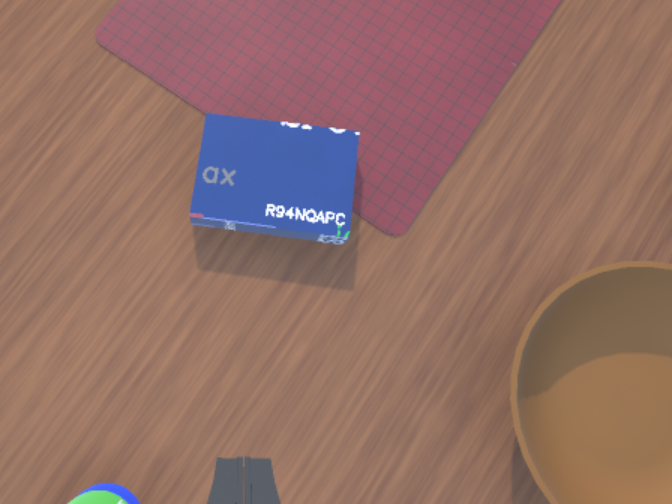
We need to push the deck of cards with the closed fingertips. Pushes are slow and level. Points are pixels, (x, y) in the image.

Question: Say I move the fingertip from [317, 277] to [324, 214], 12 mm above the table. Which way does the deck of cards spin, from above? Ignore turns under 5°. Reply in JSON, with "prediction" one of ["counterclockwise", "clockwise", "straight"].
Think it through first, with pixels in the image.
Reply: In the image, it goes mostly up.
The center of mass is at [274, 178].
The push's line passes right of the center of mass.
Pushing up, right of the center of mass, turns it counterclockwise.
Answer: {"prediction": "counterclockwise"}
